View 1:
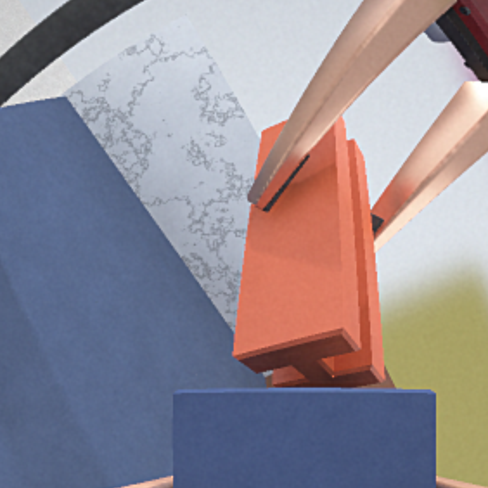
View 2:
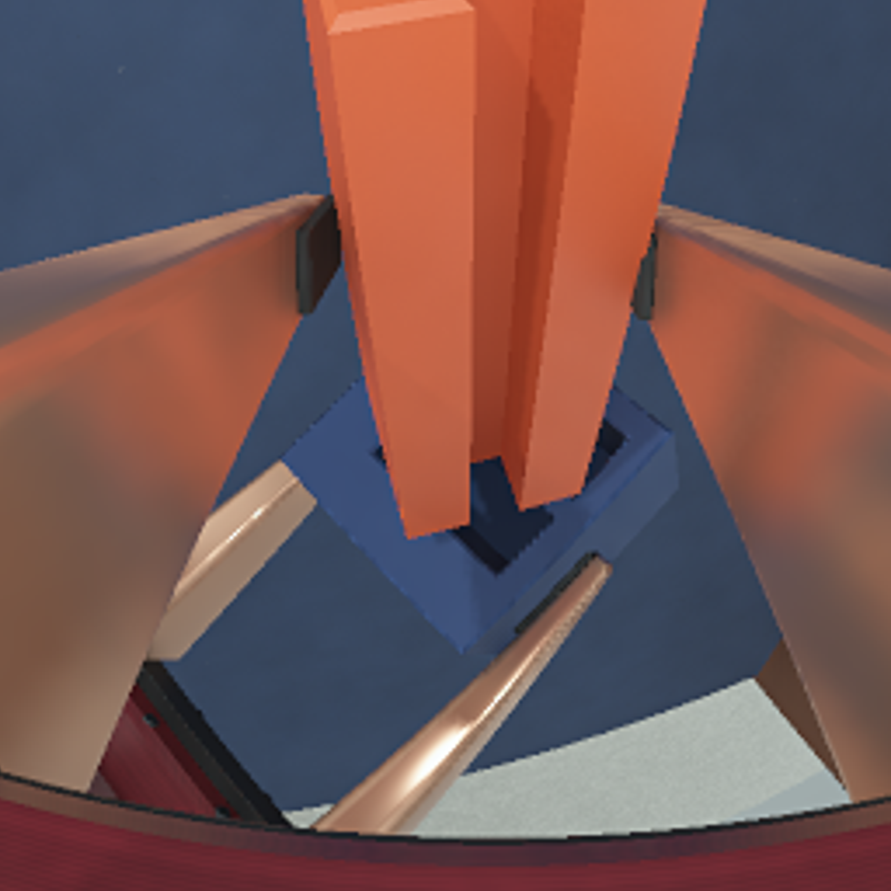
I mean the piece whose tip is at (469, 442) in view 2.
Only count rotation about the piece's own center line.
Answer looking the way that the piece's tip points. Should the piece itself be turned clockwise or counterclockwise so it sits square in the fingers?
clockwise
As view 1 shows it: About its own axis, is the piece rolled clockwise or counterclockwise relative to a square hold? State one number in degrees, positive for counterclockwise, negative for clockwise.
-17
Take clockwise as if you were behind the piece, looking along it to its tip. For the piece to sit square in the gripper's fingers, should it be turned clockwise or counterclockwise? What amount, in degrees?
clockwise, 17 deg
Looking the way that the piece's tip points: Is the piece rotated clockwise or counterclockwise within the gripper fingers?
counterclockwise
